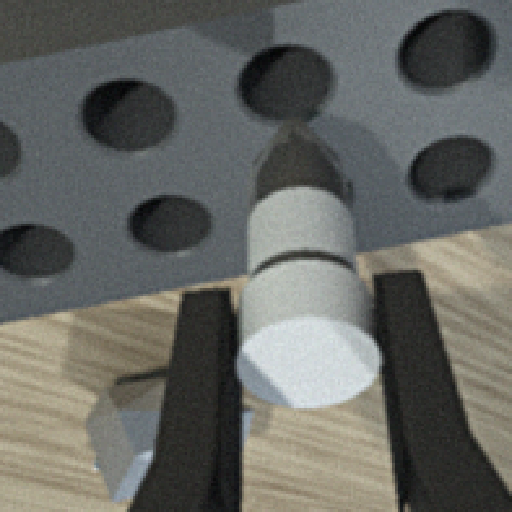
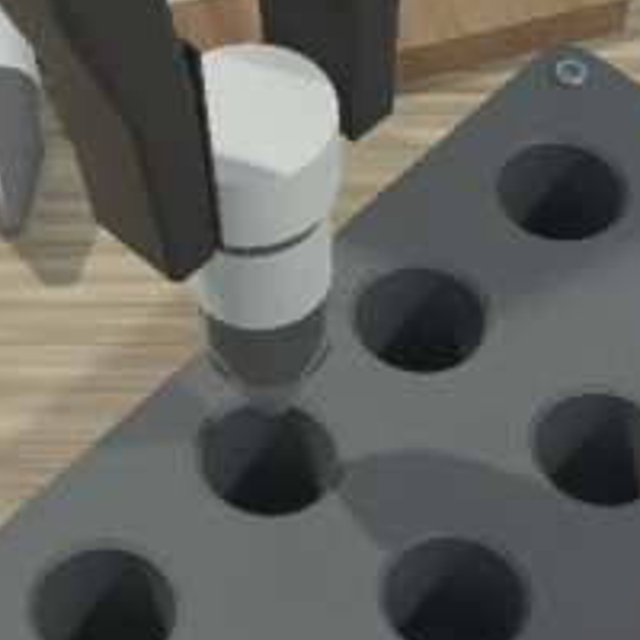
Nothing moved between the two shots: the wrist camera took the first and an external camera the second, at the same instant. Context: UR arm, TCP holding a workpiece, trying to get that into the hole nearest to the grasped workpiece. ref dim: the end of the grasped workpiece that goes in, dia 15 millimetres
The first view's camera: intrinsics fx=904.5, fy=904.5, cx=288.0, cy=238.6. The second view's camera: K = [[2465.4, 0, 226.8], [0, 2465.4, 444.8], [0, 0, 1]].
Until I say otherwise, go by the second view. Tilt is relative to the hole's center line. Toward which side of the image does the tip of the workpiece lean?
Right

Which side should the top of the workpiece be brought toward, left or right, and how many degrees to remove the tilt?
Right, 5.6°
